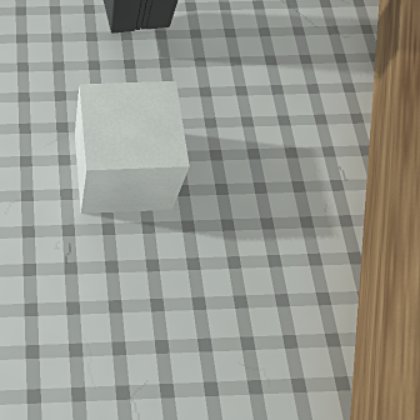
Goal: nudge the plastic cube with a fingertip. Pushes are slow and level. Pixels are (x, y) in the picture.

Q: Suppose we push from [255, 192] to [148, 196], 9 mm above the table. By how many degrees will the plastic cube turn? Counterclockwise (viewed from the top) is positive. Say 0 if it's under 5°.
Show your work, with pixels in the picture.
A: In the picture, it goes mostly left.
The center of mass is at [127, 149]. Projected to the push's height, it's at [124, 160].
The push's line passes below the center of mass.
Pushing left, below the center of mass, turns it clockwise.
Answer: -34
